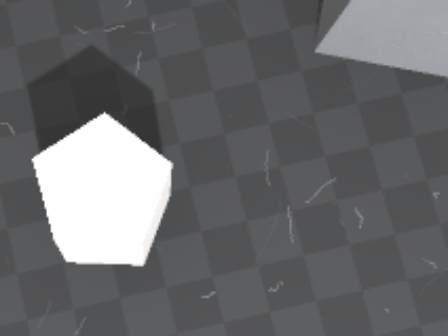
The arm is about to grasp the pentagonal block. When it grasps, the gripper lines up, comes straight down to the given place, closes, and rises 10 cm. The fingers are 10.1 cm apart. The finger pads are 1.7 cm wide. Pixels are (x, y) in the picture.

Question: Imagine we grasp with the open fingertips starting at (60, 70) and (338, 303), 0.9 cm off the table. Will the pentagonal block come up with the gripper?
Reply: No.
